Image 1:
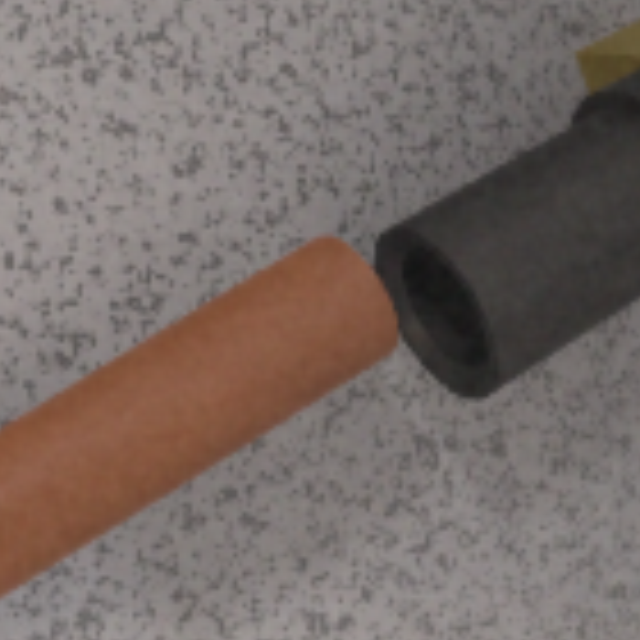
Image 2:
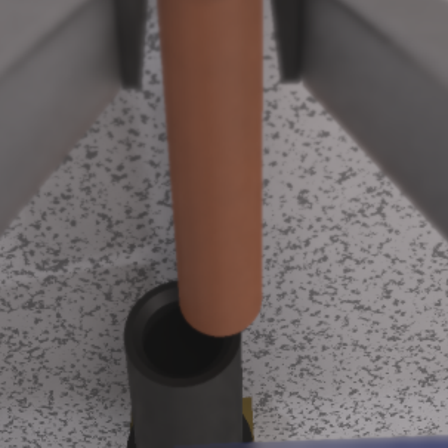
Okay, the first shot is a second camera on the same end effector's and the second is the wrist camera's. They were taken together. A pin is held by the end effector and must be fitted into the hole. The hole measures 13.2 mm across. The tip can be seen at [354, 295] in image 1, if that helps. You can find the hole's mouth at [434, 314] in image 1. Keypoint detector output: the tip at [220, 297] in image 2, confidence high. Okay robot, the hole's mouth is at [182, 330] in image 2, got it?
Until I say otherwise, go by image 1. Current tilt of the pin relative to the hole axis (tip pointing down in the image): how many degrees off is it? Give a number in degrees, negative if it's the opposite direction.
-1

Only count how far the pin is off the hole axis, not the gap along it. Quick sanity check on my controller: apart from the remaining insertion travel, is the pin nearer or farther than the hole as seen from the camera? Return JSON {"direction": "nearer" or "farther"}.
{"direction": "nearer"}

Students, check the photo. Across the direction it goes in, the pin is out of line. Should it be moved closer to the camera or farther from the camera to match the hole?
Farther
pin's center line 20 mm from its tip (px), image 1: [189, 396]
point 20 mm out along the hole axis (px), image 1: [281, 406]
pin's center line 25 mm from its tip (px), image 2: [216, 187]
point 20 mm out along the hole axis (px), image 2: [177, 247]
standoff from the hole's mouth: 8.4 mm
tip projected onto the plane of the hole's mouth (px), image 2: [221, 331]
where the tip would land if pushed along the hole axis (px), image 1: [417, 258]

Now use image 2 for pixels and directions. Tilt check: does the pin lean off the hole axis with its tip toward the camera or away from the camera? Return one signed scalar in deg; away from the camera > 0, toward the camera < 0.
1

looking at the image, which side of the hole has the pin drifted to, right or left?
right
